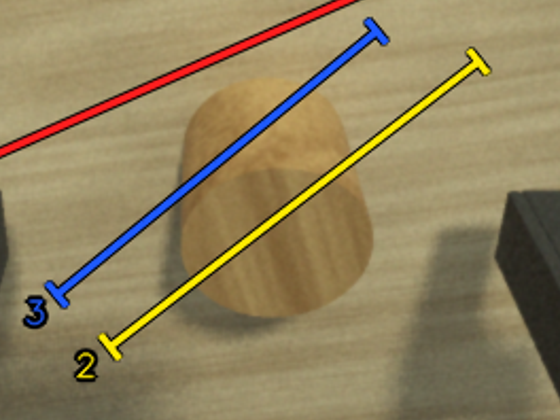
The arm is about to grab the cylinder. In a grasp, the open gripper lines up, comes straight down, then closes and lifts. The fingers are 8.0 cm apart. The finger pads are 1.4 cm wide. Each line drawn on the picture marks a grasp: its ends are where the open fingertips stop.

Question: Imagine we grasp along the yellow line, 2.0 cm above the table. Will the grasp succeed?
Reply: Yes
